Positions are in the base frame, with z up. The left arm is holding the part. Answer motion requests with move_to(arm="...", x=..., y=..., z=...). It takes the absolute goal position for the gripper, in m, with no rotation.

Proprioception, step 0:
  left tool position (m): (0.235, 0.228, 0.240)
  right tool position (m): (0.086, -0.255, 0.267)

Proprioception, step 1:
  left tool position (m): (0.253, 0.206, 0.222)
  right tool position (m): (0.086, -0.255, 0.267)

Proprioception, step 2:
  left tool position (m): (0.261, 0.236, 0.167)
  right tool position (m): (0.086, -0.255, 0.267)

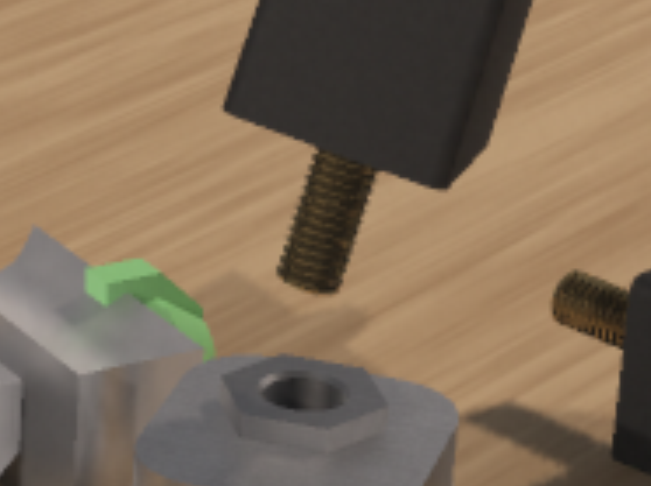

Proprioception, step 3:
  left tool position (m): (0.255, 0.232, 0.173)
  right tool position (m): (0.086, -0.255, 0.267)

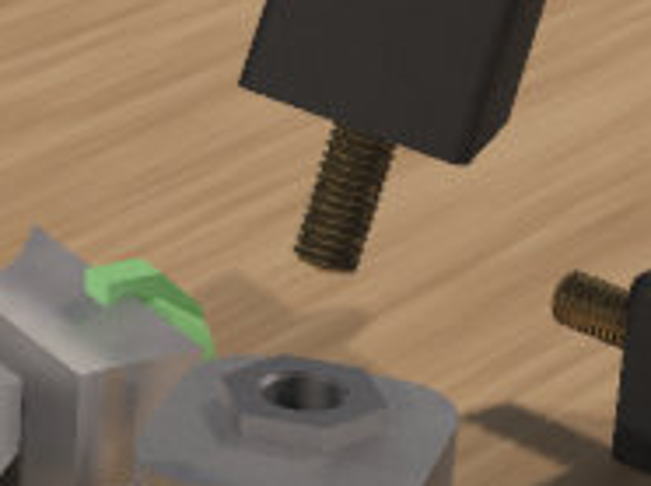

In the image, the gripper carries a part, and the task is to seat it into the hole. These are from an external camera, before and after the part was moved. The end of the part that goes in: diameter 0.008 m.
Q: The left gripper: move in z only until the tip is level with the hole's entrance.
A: move_to(arm="left", x=0.255, y=0.232, z=0.155)
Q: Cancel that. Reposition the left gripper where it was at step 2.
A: move_to(arm="left", x=0.261, y=0.236, z=0.167)
